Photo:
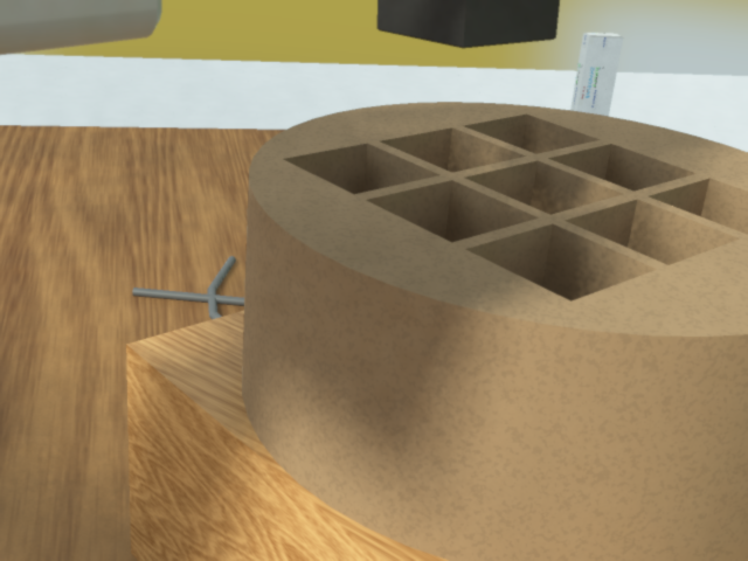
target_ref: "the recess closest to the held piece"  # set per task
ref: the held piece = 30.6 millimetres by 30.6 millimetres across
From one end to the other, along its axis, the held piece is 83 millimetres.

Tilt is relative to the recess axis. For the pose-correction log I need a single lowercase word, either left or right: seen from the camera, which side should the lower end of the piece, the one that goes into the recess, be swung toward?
left
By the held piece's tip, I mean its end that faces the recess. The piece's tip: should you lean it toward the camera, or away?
away
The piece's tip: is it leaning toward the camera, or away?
toward
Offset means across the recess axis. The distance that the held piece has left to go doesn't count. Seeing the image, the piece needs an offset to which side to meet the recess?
The right
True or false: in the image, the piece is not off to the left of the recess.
False
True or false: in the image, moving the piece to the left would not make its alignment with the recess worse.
False
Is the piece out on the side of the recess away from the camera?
Yes
